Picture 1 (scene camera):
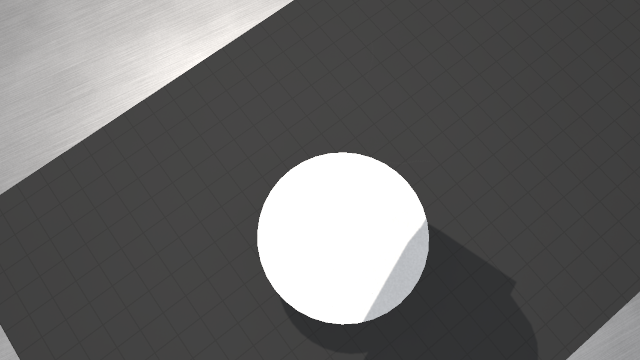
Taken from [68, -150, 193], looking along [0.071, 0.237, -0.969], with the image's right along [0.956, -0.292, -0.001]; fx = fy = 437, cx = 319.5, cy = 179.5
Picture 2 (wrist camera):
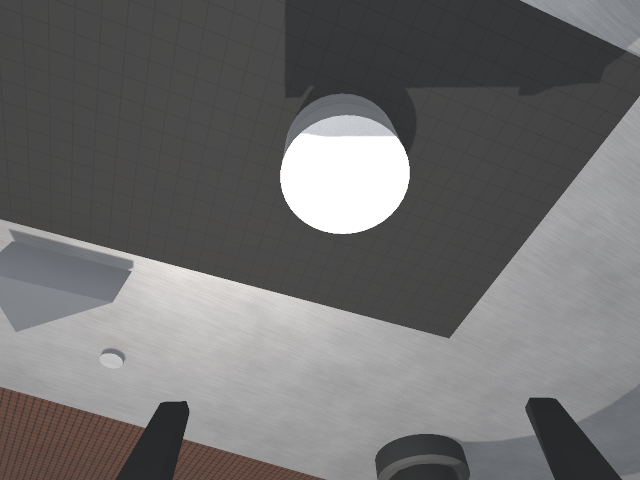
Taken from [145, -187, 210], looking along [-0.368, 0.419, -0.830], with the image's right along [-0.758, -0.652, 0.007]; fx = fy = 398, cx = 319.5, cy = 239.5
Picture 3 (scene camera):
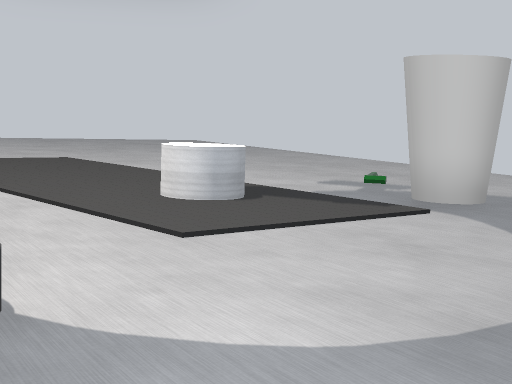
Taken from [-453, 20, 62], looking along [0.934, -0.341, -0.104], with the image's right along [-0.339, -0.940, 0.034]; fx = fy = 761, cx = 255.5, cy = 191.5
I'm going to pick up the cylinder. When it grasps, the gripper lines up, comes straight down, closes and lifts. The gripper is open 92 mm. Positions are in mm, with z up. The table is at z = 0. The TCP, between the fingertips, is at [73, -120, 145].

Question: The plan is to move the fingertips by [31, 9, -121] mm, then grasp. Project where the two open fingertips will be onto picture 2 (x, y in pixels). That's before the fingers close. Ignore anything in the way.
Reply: [189, 173] and [372, 172]

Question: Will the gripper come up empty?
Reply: Yes.

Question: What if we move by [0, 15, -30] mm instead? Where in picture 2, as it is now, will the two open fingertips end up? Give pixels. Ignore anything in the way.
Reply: [189, 347] and [453, 345]

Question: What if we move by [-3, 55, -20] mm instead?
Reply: [132, 428] and [379, 425]
